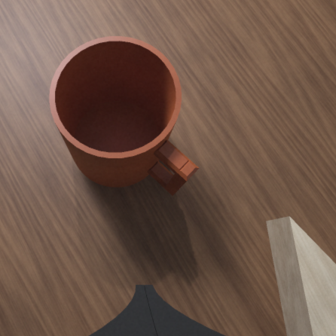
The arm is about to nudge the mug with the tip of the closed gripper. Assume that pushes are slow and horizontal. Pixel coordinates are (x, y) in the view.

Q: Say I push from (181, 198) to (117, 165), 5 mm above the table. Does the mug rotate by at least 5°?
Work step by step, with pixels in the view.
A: In the view, it goes mostly left.
The center of mass is at (121, 131). Projected to the push's height, it's at (121, 144).
The push's line passes below the center of mass.
Pushing left, below the center of mass, turns it clockwise.
Answer: Yes.
